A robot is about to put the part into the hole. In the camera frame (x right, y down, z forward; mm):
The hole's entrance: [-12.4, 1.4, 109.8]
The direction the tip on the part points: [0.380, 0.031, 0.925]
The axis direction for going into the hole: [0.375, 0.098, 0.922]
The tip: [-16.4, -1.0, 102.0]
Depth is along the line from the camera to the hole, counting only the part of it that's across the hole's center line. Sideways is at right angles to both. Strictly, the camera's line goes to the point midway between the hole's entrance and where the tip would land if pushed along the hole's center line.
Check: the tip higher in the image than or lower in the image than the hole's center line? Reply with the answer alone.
Higher
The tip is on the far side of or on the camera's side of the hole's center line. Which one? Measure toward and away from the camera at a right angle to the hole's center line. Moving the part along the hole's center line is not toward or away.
Far side
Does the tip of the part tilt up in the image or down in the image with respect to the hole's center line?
Up
